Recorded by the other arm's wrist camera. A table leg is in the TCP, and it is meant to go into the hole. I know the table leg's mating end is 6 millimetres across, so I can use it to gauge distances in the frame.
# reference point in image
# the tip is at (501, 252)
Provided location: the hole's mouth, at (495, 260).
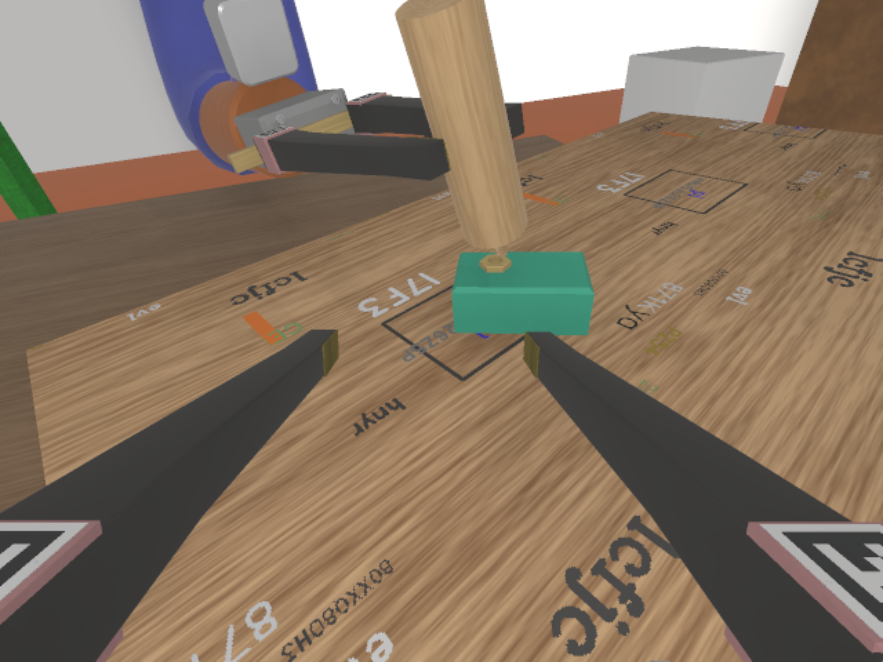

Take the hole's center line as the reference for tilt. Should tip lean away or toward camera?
toward
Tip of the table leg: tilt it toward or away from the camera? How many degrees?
Toward, 15.1°
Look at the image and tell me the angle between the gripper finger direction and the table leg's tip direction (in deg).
97.5
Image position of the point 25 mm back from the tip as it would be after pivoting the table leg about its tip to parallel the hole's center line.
(502, 197)
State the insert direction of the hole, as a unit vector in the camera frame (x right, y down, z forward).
[0.07, 0.80, 0.60]
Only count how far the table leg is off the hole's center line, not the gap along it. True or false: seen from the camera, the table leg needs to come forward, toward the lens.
False
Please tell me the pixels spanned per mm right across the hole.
2.2
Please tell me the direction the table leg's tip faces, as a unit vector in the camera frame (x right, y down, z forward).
[0.29, 0.60, 0.75]
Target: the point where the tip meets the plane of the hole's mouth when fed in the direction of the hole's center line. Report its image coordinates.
(501, 262)
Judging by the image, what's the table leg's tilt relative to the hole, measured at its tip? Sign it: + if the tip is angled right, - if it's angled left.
11.2°
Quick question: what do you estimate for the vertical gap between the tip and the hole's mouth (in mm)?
5
